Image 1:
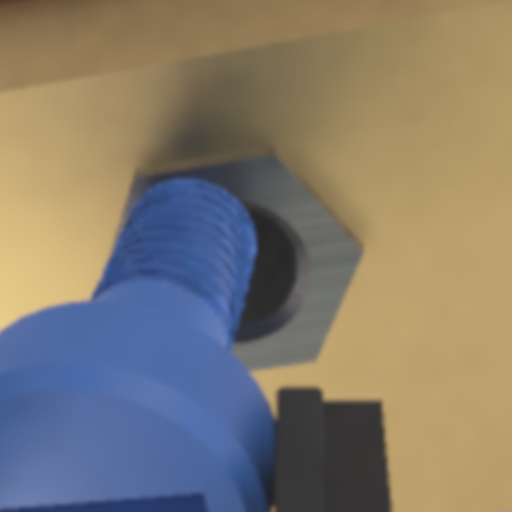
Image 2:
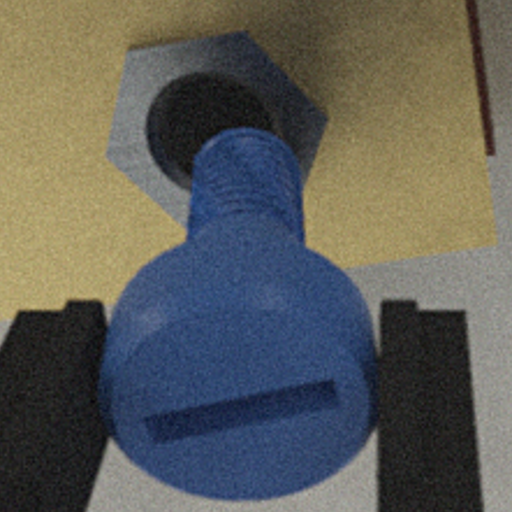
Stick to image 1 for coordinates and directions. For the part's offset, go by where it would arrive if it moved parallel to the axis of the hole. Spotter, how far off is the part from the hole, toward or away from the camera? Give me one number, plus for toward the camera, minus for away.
+6.0 mm
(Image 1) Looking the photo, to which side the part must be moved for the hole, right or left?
Right
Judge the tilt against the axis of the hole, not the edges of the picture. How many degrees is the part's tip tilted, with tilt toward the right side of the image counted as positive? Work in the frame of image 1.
5.7°
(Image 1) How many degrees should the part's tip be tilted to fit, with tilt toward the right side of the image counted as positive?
-5.7°
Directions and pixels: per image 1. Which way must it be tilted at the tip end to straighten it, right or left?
left
